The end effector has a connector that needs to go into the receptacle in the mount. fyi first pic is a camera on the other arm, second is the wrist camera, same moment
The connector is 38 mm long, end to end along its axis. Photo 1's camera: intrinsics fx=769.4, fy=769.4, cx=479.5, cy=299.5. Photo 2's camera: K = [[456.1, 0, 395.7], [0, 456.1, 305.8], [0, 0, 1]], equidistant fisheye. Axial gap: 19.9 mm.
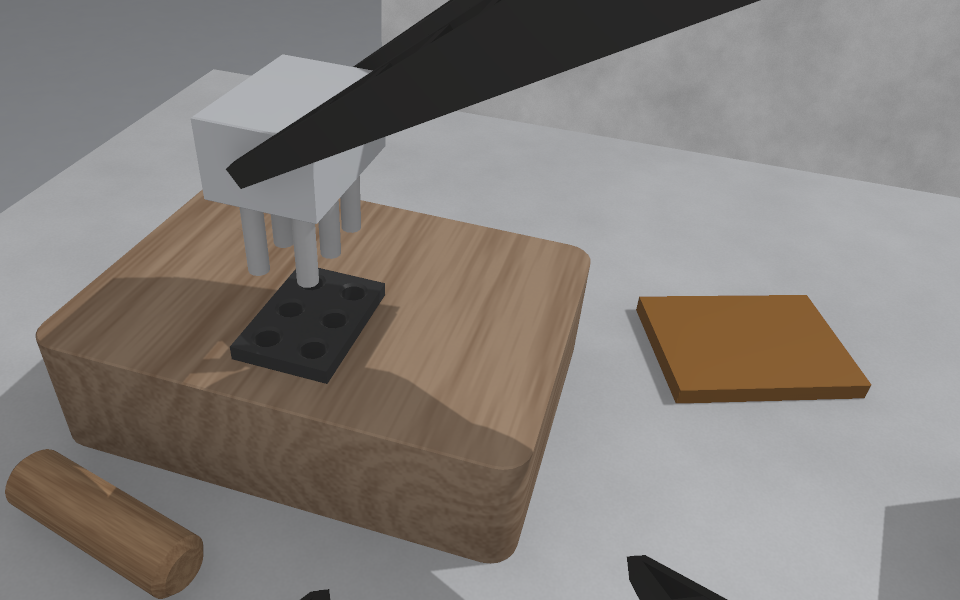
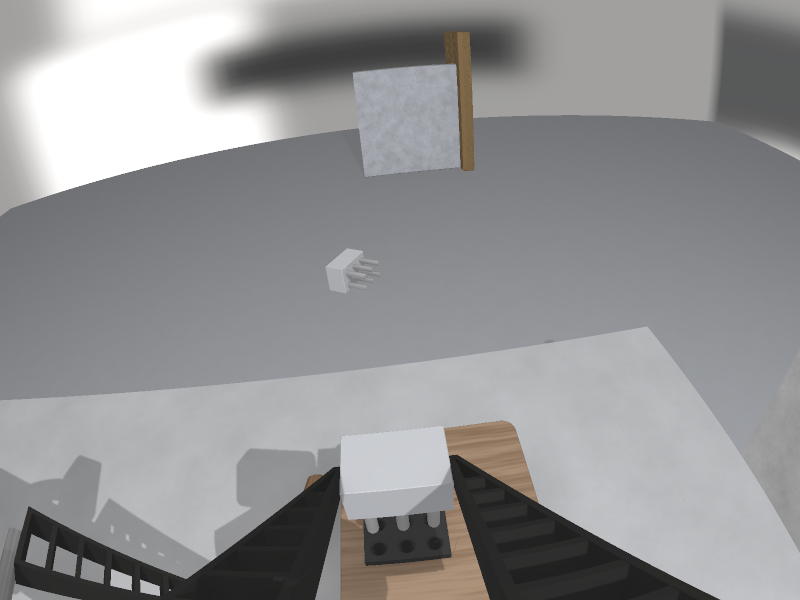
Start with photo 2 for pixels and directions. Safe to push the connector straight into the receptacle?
Yes. It's lined up and straight, so push it straight in.

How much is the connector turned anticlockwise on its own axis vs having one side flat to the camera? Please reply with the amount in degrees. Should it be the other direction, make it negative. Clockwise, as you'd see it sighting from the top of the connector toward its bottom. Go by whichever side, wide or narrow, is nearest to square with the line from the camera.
-3
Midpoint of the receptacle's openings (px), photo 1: (312, 313)
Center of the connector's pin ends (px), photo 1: (307, 247)
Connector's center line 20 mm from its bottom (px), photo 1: (301, 172)
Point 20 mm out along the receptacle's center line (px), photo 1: (306, 247)
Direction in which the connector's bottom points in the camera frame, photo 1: [-0.07, 0.79, 0.61]
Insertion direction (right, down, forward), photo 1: [-0.07, 0.79, 0.61]
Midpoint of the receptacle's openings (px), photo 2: (405, 533)
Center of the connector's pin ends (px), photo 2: (402, 512)
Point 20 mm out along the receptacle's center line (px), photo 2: (402, 512)
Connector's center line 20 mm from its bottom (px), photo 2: (398, 487)
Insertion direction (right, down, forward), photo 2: [0.08, 0.82, 0.57]
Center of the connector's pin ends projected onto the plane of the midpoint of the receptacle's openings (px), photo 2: (405, 534)
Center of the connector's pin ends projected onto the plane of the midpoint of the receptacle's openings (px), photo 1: (312, 313)
